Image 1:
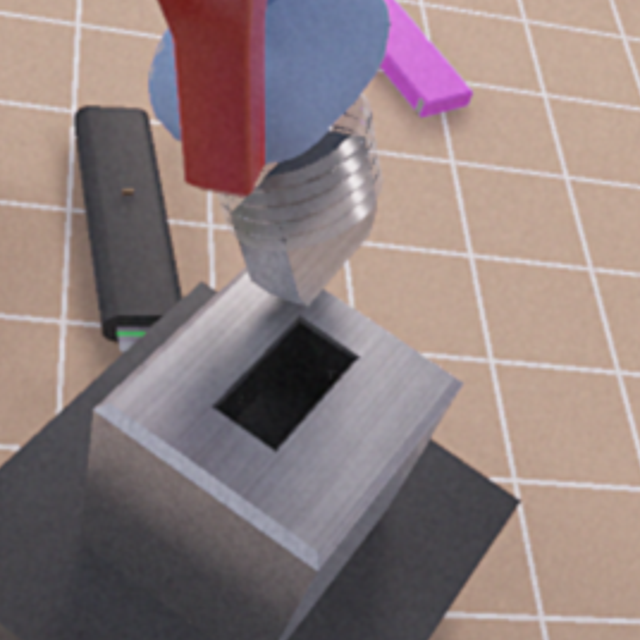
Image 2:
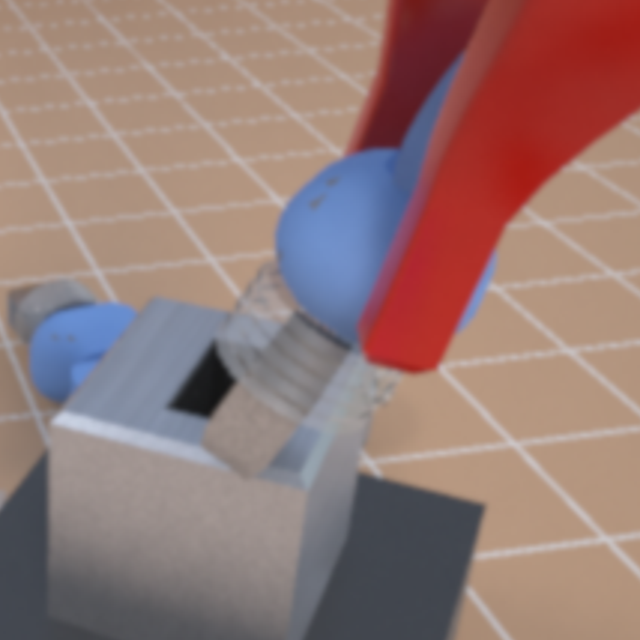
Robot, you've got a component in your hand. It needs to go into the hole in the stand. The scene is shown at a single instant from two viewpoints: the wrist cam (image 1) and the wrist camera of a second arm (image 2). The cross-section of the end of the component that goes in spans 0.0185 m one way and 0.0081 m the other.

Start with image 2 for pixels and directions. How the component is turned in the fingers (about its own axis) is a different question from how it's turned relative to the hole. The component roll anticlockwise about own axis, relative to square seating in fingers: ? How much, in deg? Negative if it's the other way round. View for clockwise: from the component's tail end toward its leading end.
-20
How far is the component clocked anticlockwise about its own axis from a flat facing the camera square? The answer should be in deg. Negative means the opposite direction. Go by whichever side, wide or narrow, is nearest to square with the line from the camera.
0
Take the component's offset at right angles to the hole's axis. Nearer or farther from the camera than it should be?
nearer
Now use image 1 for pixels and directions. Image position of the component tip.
[319, 264]
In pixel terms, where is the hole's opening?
[288, 380]
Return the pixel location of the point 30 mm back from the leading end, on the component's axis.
[269, 55]
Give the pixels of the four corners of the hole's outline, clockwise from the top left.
[300, 319], [356, 356], [275, 448], [216, 406]
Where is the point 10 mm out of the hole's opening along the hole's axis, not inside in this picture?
[306, 331]
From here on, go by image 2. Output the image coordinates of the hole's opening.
[225, 379]
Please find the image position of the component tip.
[241, 438]
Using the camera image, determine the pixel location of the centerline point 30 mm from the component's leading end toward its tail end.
[387, 246]
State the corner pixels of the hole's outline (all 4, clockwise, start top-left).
[215, 339], [279, 353], [236, 424], [168, 407]
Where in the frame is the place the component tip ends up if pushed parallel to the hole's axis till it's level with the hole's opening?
[239, 459]
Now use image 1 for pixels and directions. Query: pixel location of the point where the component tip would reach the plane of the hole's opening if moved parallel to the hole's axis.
[314, 280]
